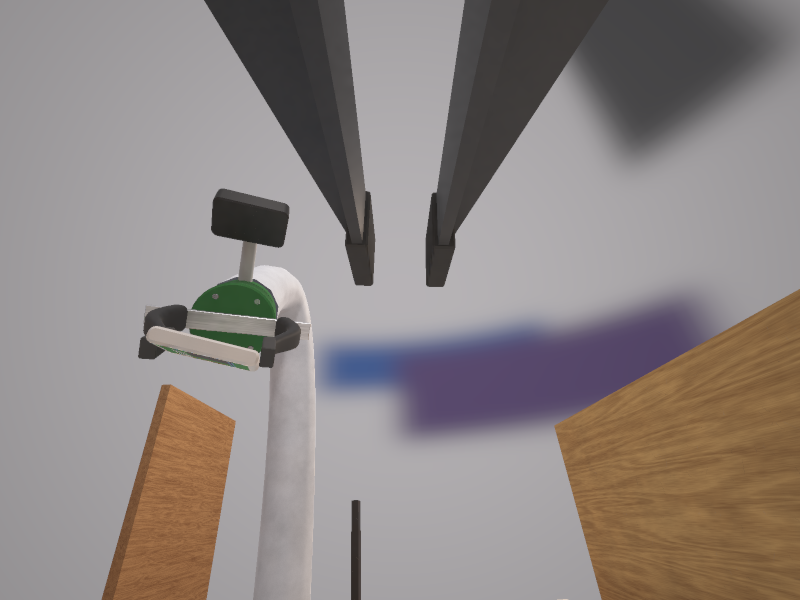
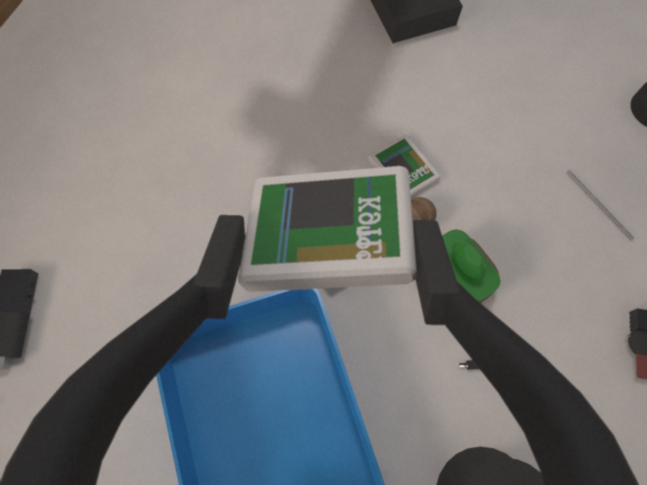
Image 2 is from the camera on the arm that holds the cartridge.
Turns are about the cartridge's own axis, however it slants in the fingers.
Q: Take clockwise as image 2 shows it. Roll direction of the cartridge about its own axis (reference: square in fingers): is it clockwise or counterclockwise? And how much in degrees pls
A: 10° counterclockwise
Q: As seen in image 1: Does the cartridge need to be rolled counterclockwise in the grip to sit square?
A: yes
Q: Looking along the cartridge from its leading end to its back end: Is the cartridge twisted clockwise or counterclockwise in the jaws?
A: clockwise
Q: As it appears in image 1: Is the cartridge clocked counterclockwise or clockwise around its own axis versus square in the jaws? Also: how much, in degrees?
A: 10° clockwise
